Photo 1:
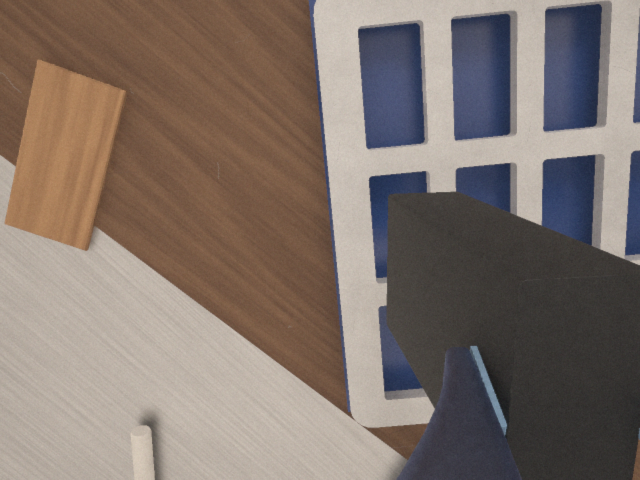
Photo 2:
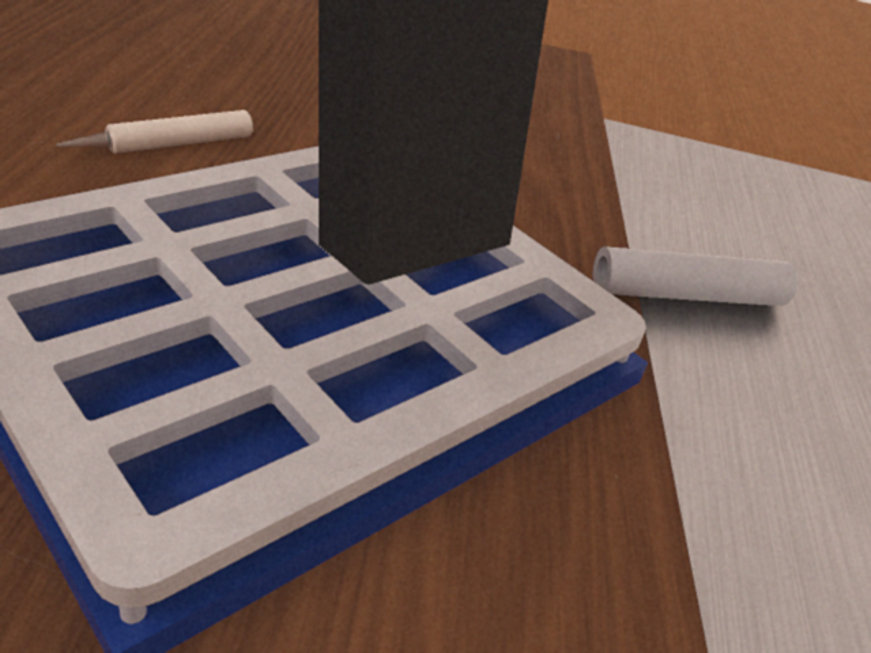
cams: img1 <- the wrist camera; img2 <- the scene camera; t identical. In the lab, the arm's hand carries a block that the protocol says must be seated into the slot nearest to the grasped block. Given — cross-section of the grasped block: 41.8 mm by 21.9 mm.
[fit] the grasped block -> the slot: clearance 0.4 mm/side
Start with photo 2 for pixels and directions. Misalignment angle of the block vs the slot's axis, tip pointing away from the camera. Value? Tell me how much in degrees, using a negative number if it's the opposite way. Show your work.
If it were straight, the block would be seen about 58° from end-on
It's seen about 63° from end-on
Its tail end leans 63 - 58 = 5° away from the camera, so its tip points towards the camera
Answer: -5
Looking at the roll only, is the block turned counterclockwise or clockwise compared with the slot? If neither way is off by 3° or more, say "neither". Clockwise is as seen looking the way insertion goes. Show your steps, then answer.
Across its tip, its midline runs from (340, 263) to (484, 226)
Matched to the slot, that would run from (344, 267) to (479, 223)
So it's rolled about 5° clockwise
Answer: clockwise
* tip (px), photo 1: (422, 260)
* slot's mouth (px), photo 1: (402, 228)
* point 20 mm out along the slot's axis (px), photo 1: (411, 242)
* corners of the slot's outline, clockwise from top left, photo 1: (368, 176), (429, 170), (434, 278), (376, 284)
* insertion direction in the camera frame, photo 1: [0.00, -0.26, 0.97]
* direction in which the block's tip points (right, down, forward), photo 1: [-0.11, -0.24, 0.97]
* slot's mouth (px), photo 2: (394, 369)
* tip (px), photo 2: (416, 244)
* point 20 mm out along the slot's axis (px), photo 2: (404, 310)
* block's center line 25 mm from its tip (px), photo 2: (424, 143)
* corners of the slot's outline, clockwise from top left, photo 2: (304, 371), (427, 322), (479, 367), (354, 424)
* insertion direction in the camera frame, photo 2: [-0.16, 0.77, 0.62]
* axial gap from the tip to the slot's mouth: 40.1 mm
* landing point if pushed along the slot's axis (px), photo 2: (394, 369)
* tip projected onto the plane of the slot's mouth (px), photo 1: (402, 228)
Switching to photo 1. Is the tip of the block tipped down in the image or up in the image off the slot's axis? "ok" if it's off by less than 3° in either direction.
ok
